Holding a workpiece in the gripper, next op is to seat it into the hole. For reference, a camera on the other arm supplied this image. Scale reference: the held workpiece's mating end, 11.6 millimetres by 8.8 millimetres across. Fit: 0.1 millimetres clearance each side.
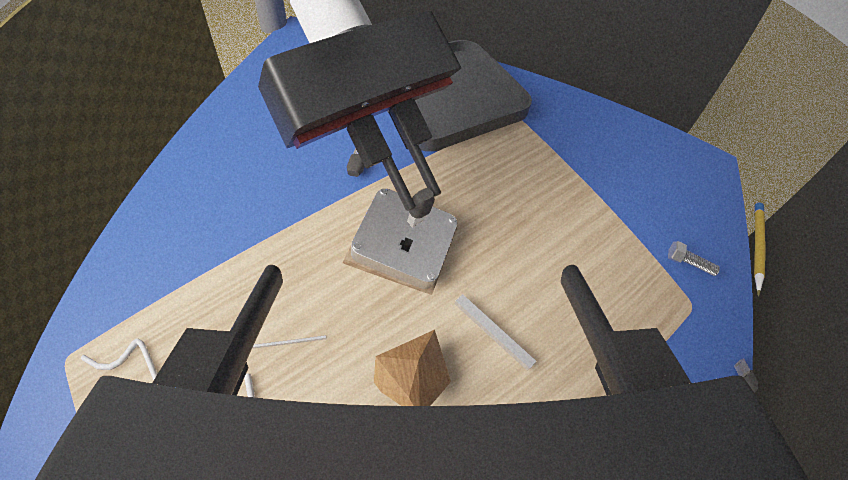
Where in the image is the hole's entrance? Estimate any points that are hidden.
[407, 244]

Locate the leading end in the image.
[415, 221]

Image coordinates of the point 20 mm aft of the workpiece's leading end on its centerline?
[420, 206]

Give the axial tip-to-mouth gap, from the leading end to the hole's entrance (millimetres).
32

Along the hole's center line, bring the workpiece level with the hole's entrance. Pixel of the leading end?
[409, 240]

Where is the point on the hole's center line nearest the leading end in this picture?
[413, 225]

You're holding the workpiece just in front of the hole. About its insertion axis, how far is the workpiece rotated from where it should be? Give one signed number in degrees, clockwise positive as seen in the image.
+33.4°

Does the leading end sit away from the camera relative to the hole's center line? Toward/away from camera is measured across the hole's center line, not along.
yes

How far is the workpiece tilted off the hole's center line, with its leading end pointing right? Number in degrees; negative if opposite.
-0.2
